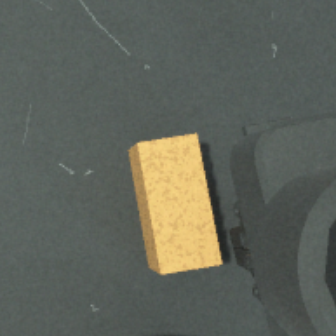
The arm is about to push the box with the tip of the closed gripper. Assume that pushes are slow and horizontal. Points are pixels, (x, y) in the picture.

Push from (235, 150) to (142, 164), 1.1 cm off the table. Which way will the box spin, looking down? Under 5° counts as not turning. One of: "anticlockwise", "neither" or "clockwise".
anticlockwise

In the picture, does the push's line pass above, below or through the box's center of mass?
Above it

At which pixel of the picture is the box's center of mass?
(171, 203)
